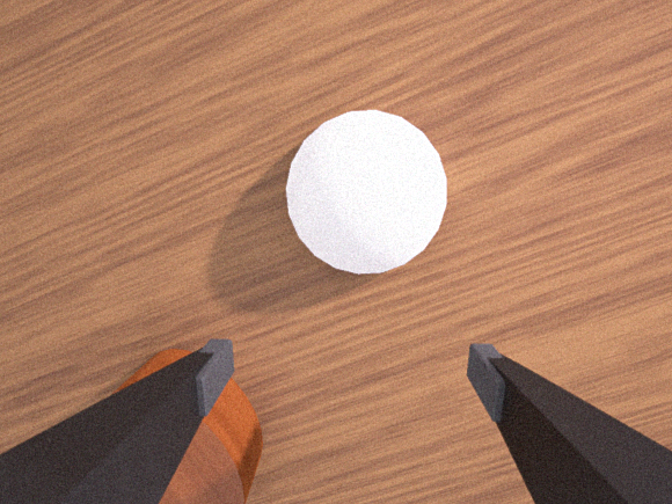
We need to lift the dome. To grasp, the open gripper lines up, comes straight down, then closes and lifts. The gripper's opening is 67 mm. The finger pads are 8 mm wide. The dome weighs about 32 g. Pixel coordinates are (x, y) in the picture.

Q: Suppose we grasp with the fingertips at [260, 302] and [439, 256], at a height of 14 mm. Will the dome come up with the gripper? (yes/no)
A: no
